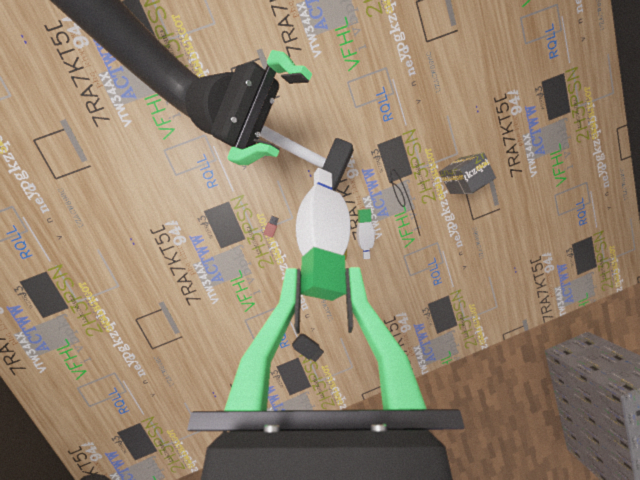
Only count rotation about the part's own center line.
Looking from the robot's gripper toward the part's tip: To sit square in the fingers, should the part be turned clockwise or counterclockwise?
Counterclockwise
